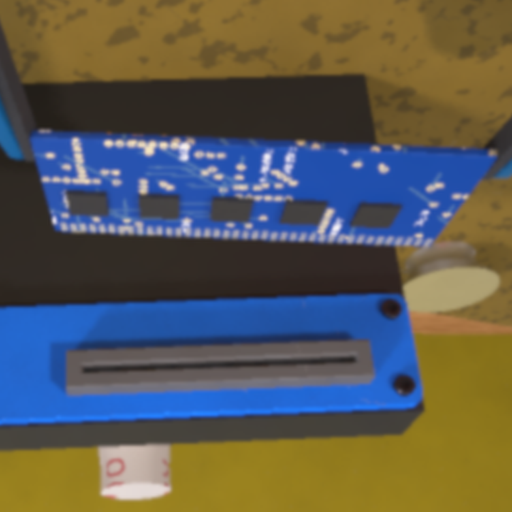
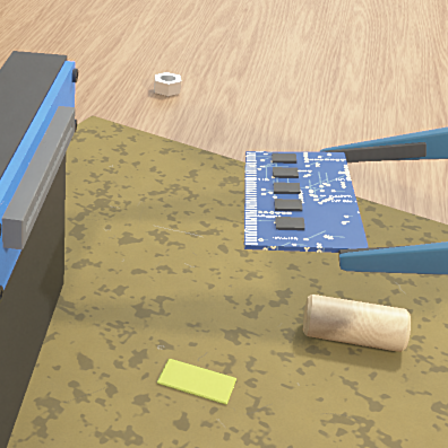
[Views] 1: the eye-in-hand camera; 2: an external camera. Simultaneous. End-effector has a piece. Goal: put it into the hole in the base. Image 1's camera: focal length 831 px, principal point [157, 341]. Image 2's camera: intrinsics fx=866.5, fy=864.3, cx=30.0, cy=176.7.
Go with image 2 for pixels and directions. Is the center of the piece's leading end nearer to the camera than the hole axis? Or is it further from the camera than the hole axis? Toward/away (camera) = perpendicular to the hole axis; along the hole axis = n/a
further
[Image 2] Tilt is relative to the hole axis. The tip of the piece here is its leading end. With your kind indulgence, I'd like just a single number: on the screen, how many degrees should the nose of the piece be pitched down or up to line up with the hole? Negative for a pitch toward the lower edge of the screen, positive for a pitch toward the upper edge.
+5°
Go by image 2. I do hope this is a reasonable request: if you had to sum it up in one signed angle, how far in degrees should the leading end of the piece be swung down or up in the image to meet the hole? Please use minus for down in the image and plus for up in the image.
+5°
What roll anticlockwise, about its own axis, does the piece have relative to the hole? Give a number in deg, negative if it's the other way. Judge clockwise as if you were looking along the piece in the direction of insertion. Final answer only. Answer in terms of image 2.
-5
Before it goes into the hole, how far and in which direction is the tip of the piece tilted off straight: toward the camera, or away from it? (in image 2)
2° away from the camera
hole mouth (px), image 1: [219, 362]
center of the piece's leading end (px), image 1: [242, 235]
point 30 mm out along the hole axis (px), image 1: [229, 319]
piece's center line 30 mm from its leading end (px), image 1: [258, 164]
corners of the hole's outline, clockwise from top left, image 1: [87, 364], [350, 354], [351, 360], [87, 370]
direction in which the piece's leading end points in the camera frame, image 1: [0.00, 0.30, 0.95]
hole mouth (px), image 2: [51, 171]
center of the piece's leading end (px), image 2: [244, 194]
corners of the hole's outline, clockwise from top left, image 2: [72, 124], [72, 128], [27, 227], [27, 223]
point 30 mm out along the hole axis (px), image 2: [132, 180]
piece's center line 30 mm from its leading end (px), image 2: [333, 196]
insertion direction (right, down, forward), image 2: [-0.97, -0.11, 0.21]
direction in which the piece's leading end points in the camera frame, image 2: [-0.97, -0.02, 0.24]
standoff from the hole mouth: 70.3 mm
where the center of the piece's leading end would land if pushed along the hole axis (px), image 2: [52, 173]
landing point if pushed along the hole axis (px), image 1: [216, 358]
